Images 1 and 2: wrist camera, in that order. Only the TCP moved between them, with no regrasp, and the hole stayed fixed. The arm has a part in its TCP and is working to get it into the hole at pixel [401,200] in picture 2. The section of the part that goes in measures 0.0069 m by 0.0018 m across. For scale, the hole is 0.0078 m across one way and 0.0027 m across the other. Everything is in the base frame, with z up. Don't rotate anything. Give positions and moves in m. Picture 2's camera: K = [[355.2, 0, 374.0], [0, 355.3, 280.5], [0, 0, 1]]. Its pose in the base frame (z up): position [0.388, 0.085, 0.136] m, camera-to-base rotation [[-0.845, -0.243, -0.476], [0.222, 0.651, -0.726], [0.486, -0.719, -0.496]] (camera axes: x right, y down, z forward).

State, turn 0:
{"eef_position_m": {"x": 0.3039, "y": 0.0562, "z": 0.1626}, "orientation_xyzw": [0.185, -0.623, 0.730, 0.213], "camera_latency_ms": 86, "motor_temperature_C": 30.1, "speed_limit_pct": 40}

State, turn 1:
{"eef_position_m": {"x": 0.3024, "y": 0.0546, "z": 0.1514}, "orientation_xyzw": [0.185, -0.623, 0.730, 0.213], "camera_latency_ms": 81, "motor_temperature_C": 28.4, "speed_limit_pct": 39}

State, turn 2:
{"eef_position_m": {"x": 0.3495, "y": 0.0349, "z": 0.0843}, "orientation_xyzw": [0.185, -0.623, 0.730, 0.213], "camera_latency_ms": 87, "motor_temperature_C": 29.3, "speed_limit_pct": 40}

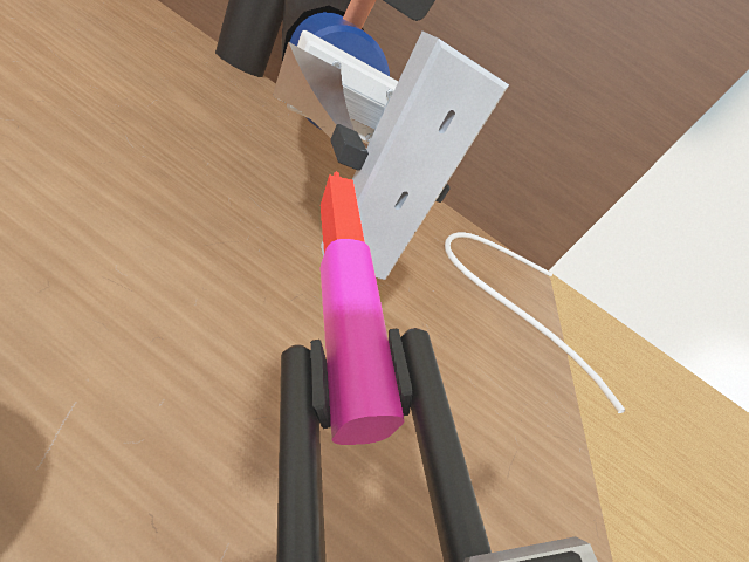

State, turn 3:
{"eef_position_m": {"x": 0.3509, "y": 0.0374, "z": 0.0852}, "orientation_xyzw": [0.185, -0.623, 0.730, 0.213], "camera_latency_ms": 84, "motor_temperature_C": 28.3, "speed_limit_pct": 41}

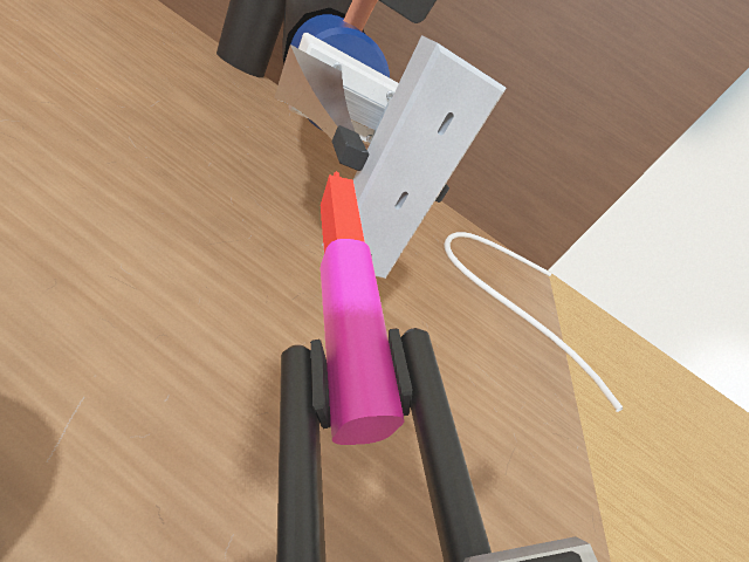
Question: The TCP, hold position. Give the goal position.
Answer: {"x": 0.3509, "y": 0.0374, "z": 0.0852}
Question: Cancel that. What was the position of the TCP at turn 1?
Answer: {"x": 0.3024, "y": 0.0546, "z": 0.1514}
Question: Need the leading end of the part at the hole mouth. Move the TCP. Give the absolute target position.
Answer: {"x": 0.3229, "y": 0.0343, "z": 0.0868}
